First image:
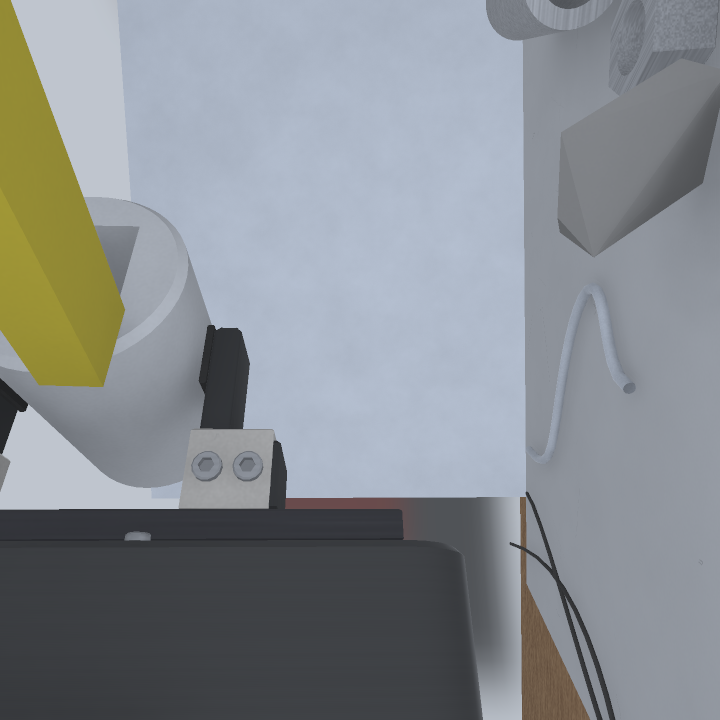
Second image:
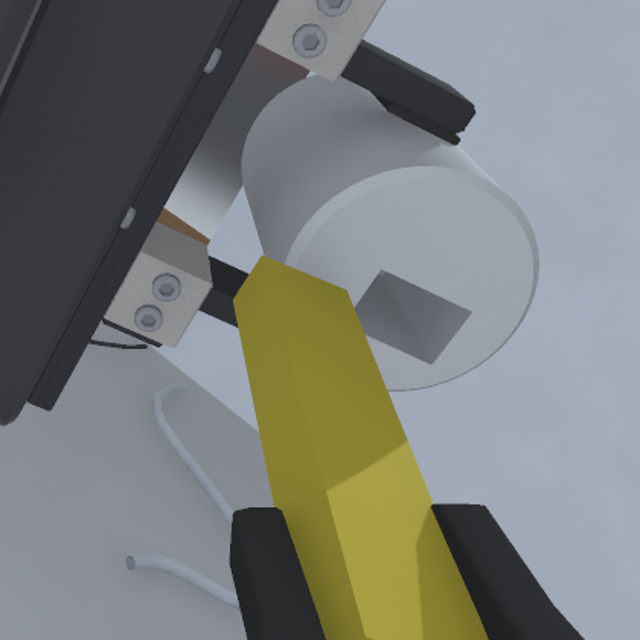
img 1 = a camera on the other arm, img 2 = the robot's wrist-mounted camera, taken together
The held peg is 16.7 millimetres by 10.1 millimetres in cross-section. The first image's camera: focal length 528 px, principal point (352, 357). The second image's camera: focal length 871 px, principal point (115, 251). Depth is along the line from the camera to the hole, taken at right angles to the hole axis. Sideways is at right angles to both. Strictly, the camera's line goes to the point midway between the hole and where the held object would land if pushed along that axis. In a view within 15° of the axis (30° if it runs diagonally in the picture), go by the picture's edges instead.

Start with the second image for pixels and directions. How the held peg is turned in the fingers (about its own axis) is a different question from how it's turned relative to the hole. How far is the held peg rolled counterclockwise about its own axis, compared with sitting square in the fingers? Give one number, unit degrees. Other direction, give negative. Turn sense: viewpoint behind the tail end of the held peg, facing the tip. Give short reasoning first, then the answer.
Across its tip, its midline runs from (247, 277) to (331, 311)
Square in the fingers, that would run from (241, 294) to (338, 295)
So it's rolled about 24° clockwise
Answer: -24
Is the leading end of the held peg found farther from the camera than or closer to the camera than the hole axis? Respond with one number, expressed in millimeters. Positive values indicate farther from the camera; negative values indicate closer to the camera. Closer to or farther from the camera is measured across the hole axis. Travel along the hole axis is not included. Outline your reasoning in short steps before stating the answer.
The second image: tip at (289, 295), hole at (407, 318)
The first image: tip at (84, 345), hole at (98, 260)
Let g be the gap along the axis, d the offset away from the second image's camera, and s the offset to the right in the second image
s ≈ -16.7 mm
In the second image it looks -12.2 mm out along the axis: 0.56 g + 0.82 d + 0.08 s = -12.2
In the first image it looks -8.8 mm across the axis (right is positive): 0.94 d - 0.34 s = -8.8
Solving: g = 3.2 mm, d = -15.4 mm
Answer: -15.4
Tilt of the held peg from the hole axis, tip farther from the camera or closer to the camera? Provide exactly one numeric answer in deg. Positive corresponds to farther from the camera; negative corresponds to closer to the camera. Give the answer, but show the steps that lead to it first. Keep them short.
If it were straight, the held peg would be seen about 30° from end-on
It's seen about 36° from end-on
Its tail end leans 36 - 30 = 6° farther from the camera, so its tip points closer to the camera
Answer: -6
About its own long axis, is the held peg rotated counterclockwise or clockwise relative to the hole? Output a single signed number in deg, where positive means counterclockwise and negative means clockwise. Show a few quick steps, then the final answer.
Across its tip, its midline runs from (247, 277) to (331, 311)
Matched to the hole, that would run from (247, 277) to (330, 312)
So it's rolled about 1° counterclockwise
Answer: 1
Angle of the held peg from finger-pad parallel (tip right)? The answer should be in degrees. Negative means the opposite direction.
3
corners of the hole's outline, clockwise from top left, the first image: (79, 225), (139, 226), (119, 298), (53, 297)
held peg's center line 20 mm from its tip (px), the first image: (42, 261)
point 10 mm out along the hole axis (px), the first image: (78, 222)
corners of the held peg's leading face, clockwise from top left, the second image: (261, 254), (346, 289), (315, 332), (232, 300)
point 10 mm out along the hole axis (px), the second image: (423, 348)
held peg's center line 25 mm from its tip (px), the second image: (318, 389)
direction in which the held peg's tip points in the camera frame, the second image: [0.00, -0.52, 0.86]
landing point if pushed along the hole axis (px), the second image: (286, 286)
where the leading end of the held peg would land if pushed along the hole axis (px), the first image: (91, 354)
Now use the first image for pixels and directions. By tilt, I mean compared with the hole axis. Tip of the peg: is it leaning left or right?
Left.
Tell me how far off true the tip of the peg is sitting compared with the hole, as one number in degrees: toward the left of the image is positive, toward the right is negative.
6°
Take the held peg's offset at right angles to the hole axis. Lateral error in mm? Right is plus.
-10.0 mm
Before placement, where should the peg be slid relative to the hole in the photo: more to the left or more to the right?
It should be slid more to the right.
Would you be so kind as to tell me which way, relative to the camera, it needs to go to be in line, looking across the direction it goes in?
Away from the camera
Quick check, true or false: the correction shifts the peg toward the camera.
False
